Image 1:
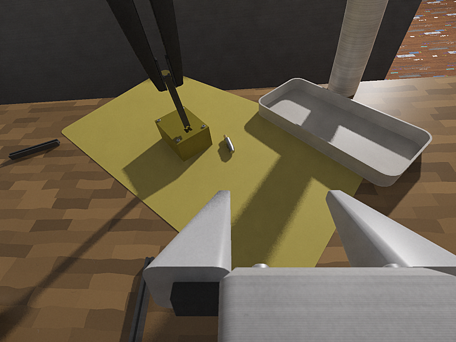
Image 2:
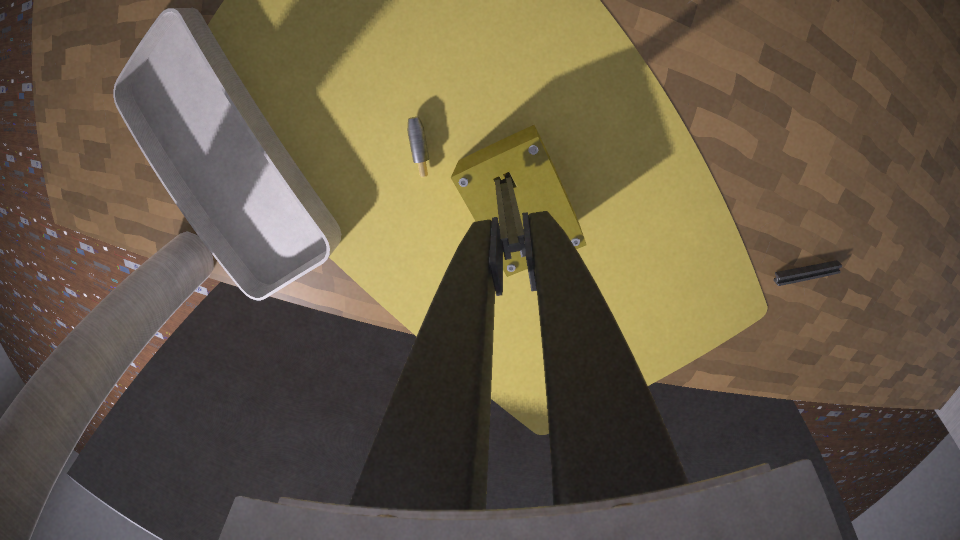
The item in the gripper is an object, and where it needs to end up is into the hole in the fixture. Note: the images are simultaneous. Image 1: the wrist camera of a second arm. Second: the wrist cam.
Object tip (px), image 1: [186, 125]
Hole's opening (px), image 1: [188, 129]
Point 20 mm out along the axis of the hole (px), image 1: [184, 118]
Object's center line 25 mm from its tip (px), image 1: [181, 111]
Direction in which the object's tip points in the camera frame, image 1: [0.16, 0.58, 0.80]
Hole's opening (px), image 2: [505, 182]
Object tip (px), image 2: [504, 186]
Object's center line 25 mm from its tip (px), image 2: [506, 201]
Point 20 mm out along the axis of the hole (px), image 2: [504, 195]
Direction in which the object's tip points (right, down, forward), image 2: [0.01, -0.48, 0.88]
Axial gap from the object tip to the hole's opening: 8.4 mm
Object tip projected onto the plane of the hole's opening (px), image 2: [504, 181]
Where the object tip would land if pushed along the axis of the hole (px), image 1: [188, 130]
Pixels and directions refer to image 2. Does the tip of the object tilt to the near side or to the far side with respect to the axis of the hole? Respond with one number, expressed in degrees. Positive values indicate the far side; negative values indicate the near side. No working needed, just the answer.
3
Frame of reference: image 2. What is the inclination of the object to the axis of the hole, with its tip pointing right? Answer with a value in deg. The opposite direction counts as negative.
-4
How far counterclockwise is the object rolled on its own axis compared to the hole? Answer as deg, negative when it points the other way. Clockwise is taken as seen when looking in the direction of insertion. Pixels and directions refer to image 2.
-16
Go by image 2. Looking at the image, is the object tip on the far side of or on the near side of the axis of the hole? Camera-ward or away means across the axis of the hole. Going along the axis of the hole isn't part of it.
Near side
